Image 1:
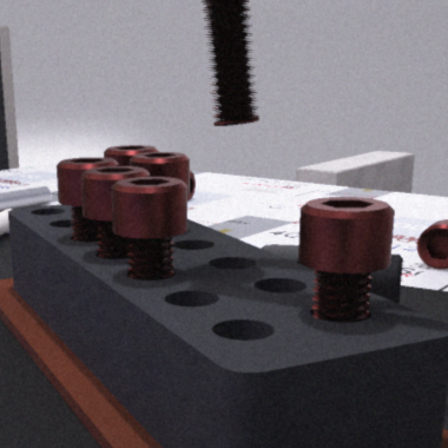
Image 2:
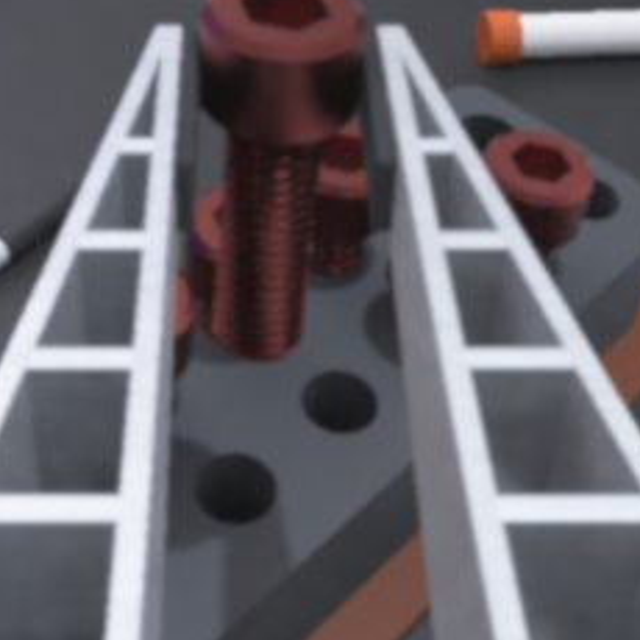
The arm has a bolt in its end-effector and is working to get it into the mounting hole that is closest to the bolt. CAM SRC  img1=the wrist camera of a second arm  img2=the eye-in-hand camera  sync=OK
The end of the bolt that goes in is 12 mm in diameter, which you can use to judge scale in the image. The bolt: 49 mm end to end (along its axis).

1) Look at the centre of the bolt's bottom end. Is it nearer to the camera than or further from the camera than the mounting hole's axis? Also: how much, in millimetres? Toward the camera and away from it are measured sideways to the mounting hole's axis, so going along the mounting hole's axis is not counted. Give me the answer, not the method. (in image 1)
0.6 mm further
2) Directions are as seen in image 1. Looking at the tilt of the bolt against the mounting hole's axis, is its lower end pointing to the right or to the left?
right
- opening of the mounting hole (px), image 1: (232, 262)
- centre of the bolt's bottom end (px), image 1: (236, 123)
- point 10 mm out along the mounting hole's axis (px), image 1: (232, 225)
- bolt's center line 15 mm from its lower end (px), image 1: (231, 60)
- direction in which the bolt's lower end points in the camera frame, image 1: [0.13, 0.95, 0.29]
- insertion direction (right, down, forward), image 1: [0.02, 0.95, 0.32]
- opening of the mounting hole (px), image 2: (235, 488)
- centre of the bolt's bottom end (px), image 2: (258, 333)
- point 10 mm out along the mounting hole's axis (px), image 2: (240, 448)
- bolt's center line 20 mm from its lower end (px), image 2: (267, 214)
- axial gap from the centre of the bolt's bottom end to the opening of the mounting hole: 35.9 mm
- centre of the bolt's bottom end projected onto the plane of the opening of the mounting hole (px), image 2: (240, 490)
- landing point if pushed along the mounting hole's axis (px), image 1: (234, 262)
